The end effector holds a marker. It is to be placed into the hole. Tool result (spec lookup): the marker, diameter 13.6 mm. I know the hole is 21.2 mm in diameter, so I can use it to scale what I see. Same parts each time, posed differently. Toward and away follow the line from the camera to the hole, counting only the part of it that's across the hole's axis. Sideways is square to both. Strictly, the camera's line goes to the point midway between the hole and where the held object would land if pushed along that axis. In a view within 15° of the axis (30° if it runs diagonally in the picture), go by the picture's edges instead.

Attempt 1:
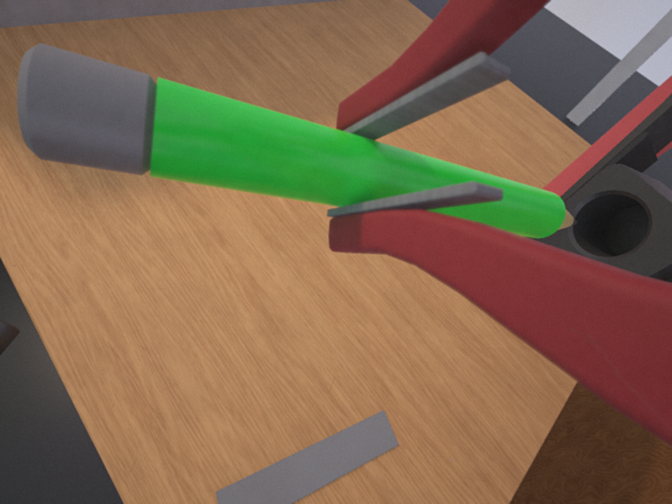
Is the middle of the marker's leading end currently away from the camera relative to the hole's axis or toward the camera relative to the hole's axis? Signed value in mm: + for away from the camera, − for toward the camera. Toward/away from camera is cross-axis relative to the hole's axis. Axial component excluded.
1.7
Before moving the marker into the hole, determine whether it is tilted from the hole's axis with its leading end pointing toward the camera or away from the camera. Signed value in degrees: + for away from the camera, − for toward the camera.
0
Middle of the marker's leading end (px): (574, 222)
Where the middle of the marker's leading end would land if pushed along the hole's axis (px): (598, 227)

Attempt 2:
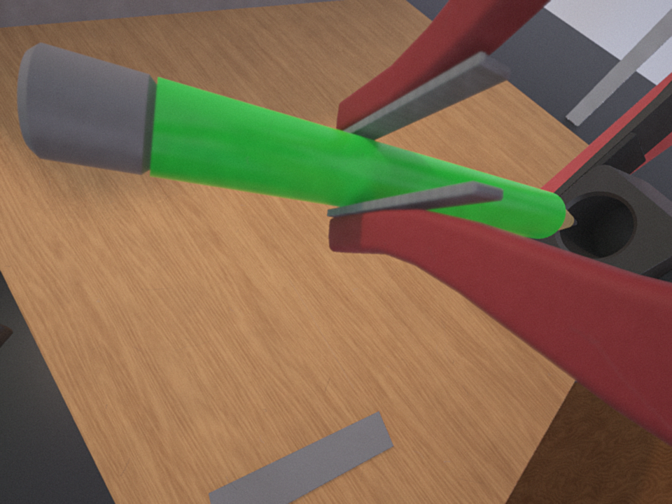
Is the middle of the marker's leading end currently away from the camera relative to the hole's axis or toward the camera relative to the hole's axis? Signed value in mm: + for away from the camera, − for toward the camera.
0.0
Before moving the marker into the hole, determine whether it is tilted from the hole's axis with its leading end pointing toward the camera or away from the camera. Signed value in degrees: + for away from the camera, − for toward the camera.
0
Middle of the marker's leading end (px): (574, 222)
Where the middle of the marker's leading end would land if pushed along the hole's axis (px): (592, 226)

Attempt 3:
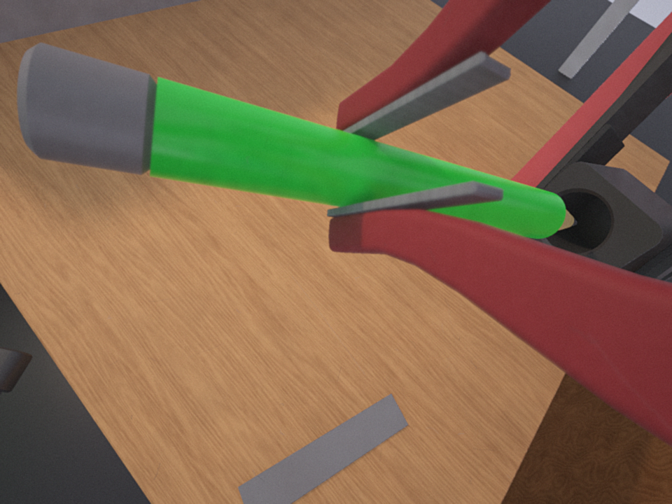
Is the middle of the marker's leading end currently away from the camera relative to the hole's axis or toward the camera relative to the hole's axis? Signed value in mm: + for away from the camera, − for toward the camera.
-5.0
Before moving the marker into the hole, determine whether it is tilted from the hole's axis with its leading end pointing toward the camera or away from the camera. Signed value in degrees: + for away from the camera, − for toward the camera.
0
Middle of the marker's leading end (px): (574, 222)
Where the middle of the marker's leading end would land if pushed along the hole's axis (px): (589, 222)

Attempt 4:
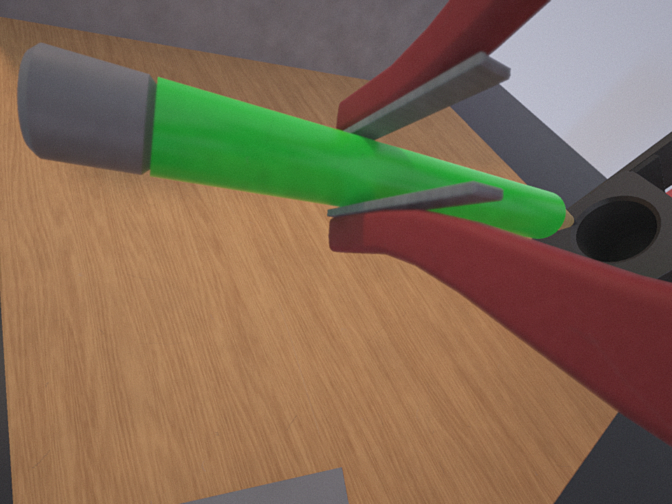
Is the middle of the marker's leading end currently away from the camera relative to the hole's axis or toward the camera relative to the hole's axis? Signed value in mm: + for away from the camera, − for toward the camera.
2.5
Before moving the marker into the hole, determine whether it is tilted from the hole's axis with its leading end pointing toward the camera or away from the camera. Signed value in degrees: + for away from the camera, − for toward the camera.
12
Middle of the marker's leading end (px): (574, 222)
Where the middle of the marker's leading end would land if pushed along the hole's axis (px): (591, 236)

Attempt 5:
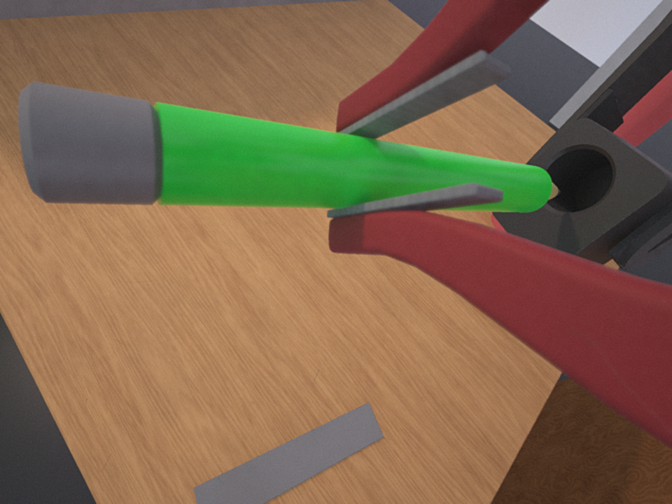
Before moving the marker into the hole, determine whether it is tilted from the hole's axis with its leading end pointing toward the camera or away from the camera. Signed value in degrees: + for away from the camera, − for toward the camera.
5
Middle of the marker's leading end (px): (558, 192)
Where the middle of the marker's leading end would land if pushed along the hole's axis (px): (566, 194)

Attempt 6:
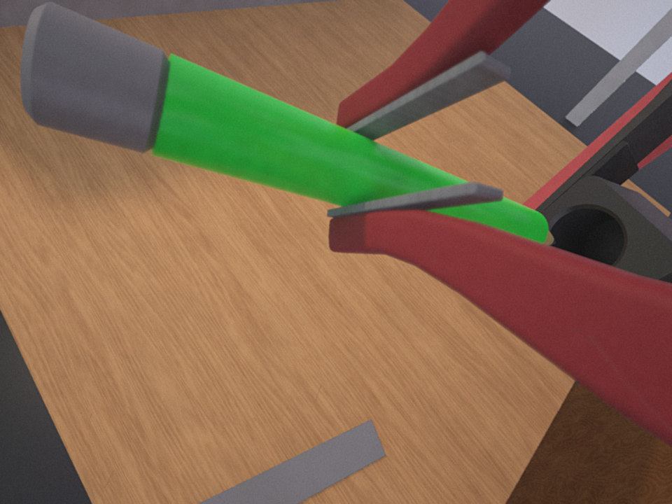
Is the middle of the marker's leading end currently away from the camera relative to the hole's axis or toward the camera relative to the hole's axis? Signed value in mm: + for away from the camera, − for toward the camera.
7.3
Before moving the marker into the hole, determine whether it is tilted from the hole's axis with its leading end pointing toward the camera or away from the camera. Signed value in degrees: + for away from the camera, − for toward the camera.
3
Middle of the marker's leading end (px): (553, 242)
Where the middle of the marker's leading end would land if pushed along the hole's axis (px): (555, 242)
